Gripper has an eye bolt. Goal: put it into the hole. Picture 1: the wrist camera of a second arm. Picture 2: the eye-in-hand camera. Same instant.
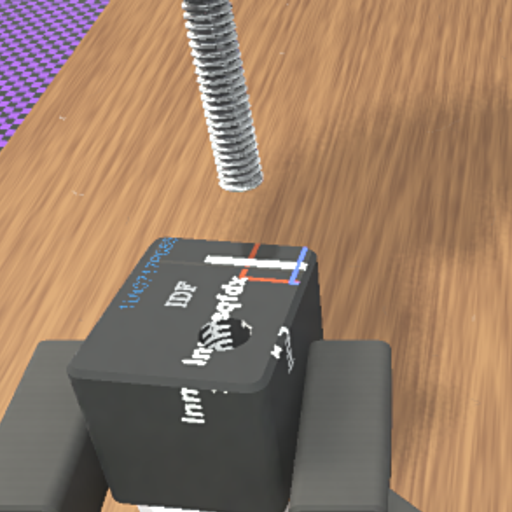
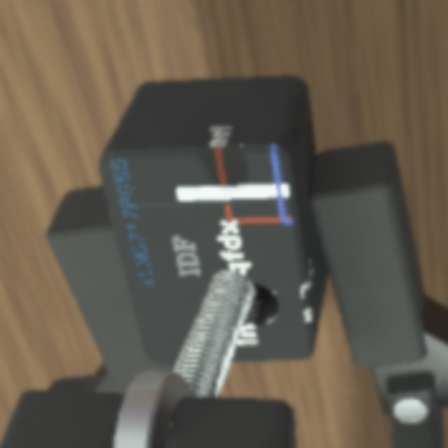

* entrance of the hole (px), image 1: (224, 333)
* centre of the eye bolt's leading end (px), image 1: (242, 182)
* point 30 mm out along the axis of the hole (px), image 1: (175, 64)
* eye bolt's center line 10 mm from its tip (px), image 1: (224, 93)
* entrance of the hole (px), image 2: (255, 304)
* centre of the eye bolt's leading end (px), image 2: (233, 288)
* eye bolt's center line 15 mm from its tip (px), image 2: (203, 363)
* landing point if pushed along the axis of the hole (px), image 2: (250, 230)
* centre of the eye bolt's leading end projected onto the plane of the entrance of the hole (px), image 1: (256, 284)
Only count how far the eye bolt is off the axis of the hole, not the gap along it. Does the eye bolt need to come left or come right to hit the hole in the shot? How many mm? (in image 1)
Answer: Left, 4.6 mm
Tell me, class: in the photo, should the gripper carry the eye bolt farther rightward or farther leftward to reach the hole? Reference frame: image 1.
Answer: It should carry it farther leftward.
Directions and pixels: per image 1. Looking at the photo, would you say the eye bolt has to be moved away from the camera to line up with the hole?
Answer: No
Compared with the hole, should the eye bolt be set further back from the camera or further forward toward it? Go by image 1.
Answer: Further forward
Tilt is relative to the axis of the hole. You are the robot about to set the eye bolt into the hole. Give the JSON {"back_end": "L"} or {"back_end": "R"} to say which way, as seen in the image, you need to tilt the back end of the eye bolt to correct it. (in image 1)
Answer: {"back_end": "R"}
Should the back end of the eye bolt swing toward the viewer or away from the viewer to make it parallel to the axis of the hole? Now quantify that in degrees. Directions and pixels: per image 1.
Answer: toward, 1 degree
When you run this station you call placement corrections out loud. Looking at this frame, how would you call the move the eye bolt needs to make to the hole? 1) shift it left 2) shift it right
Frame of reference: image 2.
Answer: 2
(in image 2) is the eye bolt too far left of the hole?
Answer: yes
